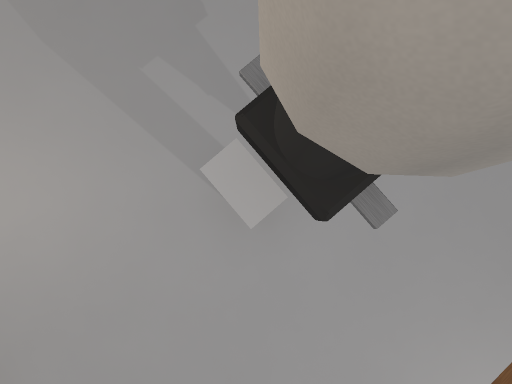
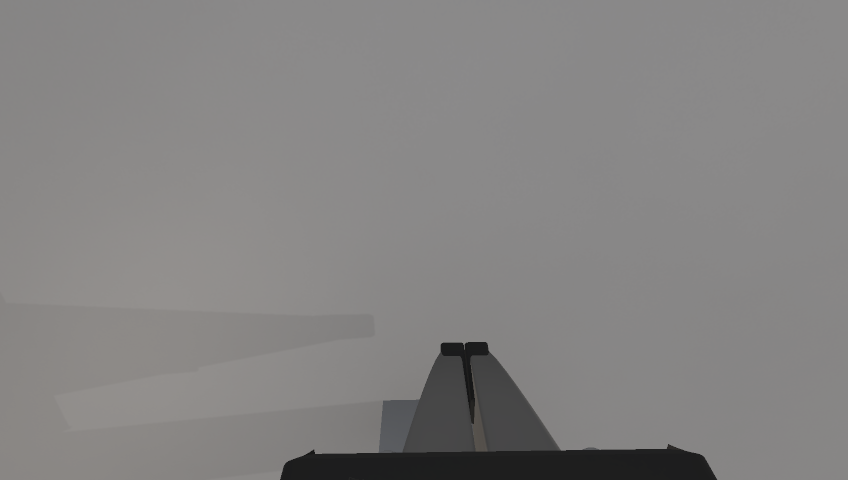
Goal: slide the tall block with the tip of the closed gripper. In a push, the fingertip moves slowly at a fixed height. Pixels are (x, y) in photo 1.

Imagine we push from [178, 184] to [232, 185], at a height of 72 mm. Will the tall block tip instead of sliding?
Yes.

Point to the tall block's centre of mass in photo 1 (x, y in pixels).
[246, 189]
